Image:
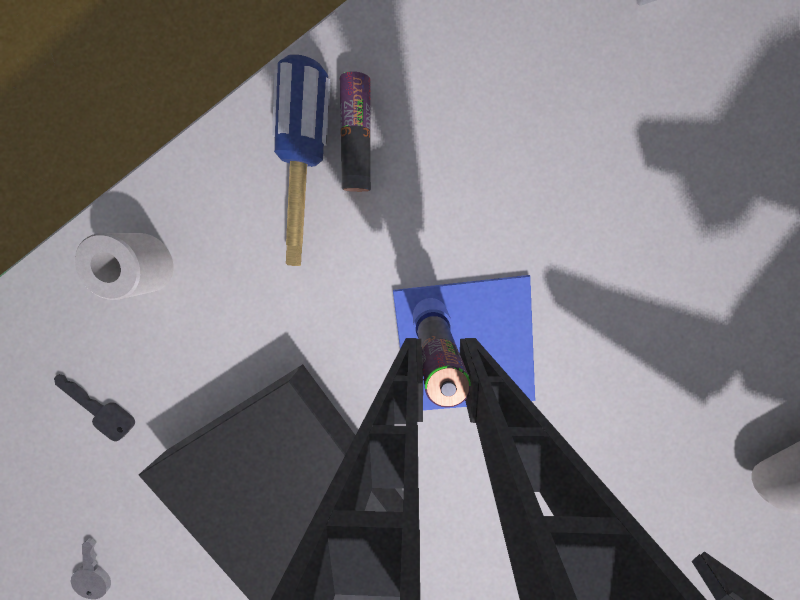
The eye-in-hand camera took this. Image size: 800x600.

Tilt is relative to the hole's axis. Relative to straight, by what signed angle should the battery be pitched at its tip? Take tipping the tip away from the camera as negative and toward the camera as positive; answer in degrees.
-3°

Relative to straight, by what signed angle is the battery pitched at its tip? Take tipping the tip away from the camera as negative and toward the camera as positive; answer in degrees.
+3°

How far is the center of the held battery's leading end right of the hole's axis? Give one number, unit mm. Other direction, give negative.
0.0

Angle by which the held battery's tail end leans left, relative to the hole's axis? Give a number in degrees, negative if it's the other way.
-1

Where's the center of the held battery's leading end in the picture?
(433, 330)

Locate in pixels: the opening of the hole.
(433, 329)

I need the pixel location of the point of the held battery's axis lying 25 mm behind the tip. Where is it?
(439, 353)

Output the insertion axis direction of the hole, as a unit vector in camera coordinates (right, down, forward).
[0.04, -0.20, 0.98]

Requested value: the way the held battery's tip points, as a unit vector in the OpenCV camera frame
[0.01, -0.26, 0.97]

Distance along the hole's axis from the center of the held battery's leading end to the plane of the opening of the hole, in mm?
4.1 mm

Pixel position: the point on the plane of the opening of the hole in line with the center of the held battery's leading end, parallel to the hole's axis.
(432, 328)

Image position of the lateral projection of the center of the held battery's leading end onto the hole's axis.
(433, 331)
